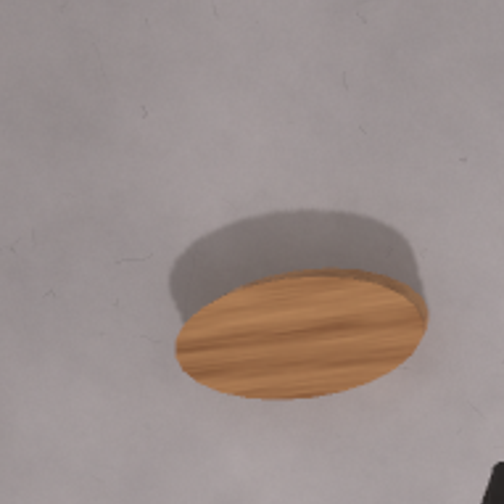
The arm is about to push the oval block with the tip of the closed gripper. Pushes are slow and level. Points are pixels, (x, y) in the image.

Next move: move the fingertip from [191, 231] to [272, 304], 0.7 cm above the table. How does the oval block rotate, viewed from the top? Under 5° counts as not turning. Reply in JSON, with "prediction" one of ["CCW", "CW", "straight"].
{"prediction": "straight"}
